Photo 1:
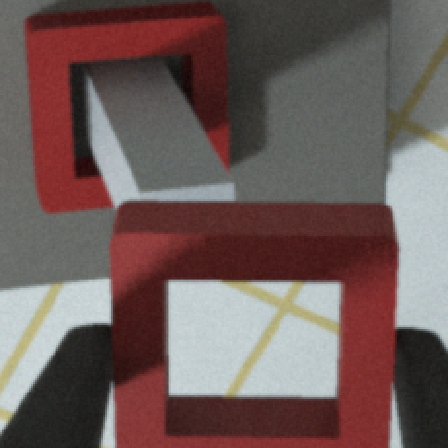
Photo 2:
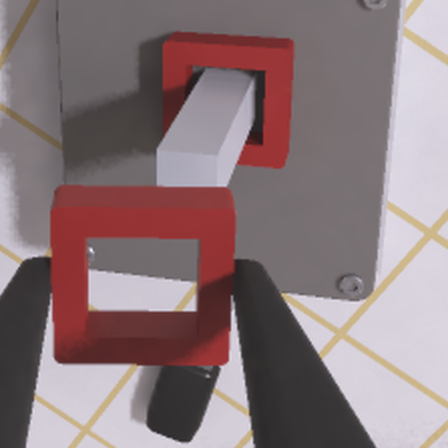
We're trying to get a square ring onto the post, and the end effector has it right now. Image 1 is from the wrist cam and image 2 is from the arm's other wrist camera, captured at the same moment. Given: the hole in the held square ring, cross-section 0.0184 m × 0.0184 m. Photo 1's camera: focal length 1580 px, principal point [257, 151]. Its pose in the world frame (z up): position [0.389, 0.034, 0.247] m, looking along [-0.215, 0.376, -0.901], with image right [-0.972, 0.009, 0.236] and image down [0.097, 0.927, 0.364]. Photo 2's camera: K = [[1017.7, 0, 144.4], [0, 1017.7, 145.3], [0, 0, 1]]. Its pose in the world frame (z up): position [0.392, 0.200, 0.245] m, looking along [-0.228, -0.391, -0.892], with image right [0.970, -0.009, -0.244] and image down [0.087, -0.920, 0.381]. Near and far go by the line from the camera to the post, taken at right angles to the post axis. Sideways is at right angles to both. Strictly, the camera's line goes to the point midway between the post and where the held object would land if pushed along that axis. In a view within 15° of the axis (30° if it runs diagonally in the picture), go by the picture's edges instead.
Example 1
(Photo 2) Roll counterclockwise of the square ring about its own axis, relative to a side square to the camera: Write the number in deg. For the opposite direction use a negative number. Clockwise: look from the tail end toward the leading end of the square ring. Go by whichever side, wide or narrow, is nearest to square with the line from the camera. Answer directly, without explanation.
0
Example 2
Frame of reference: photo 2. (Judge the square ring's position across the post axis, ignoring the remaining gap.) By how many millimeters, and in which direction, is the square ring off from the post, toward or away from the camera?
2.5 mm away from the camera
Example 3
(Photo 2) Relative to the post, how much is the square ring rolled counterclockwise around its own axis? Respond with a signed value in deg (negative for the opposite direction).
-1
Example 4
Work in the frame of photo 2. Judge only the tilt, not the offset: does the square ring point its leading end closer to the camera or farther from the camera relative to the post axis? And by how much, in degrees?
Farther, 6°
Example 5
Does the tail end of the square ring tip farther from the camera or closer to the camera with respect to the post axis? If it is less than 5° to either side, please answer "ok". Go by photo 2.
Closer
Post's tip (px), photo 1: [188, 231]
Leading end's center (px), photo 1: [253, 322]
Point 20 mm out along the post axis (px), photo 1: [223, 303]
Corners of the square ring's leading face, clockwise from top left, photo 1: [116, 198], [394, 201], [382, 439], [121, 436]
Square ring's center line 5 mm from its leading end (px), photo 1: [253, 345]
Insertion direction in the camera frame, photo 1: [-0.24, -0.36, 0.90]
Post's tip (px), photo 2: [186, 180]
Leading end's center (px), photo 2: [142, 263]
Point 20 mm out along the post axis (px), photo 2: [162, 228]
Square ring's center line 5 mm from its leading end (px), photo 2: [142, 278]
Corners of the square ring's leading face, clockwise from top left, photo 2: [54, 184], [232, 186], [225, 338], [57, 336]
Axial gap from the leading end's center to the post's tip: 29.3 mm
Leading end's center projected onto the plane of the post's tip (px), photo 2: [179, 190]
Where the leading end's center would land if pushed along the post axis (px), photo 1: [198, 214]
